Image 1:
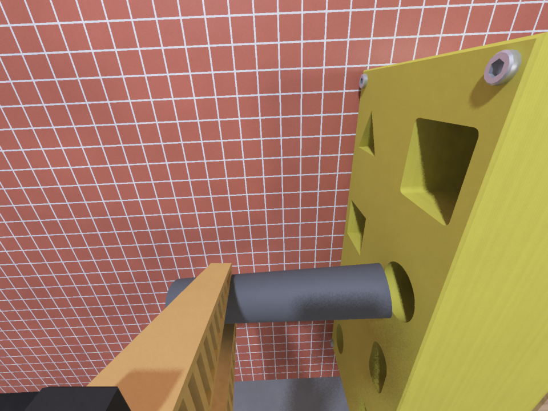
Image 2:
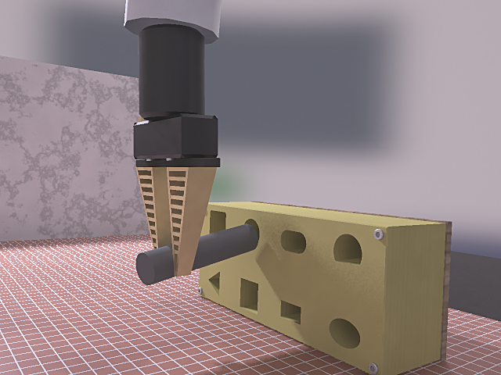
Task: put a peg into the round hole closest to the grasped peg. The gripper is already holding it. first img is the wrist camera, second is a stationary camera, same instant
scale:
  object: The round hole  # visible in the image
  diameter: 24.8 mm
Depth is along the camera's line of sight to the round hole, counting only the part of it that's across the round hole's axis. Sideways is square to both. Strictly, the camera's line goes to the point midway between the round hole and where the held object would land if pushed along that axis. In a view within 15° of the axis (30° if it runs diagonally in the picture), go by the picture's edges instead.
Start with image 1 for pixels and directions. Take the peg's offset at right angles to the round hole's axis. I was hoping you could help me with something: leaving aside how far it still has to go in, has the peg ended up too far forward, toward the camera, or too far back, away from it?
back

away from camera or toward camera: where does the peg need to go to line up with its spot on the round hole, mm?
toward camera, 3.7 mm

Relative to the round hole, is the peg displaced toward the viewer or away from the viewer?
Away from the viewer

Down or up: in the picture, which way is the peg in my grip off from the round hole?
up

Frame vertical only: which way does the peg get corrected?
Toward the bottom

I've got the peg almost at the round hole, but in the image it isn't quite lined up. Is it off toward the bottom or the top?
top

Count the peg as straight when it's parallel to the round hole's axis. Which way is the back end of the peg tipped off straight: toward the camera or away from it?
The back end is tipped away from the camera.

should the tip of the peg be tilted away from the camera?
yes

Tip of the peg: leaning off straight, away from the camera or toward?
Toward
